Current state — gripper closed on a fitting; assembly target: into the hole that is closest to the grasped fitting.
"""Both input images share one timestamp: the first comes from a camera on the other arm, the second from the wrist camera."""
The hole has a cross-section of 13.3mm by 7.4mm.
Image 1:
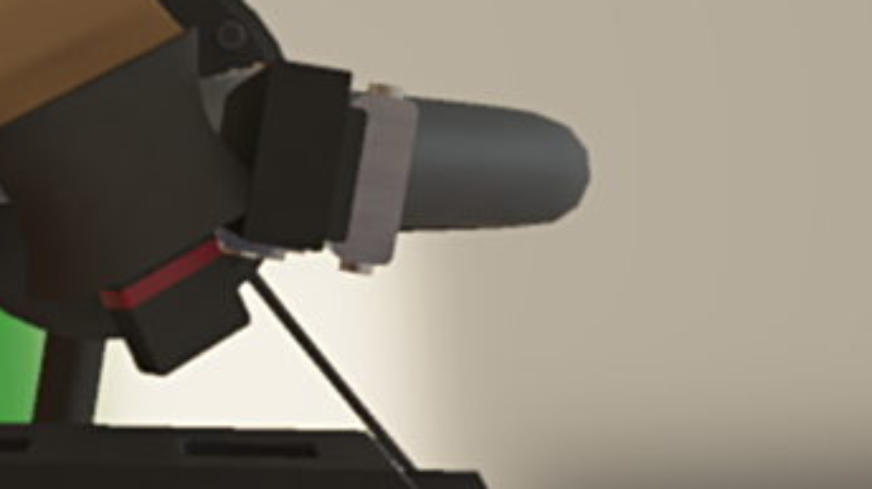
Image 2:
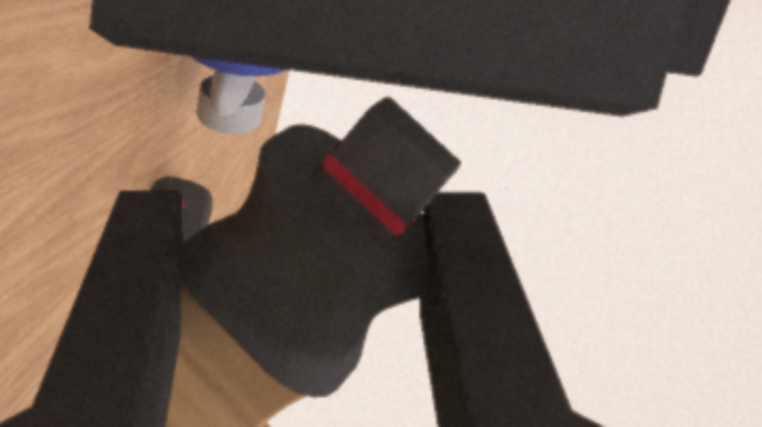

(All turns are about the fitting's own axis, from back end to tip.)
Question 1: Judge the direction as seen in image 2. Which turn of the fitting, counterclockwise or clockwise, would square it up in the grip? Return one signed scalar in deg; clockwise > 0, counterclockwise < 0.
-29
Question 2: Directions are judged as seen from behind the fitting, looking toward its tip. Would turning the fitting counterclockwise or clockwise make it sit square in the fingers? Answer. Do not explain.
clockwise
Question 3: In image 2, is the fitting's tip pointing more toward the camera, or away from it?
toward
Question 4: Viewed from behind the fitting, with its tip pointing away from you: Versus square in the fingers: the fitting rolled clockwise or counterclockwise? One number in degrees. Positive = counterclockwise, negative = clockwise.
29
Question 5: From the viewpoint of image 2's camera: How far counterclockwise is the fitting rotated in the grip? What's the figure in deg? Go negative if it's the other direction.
-29
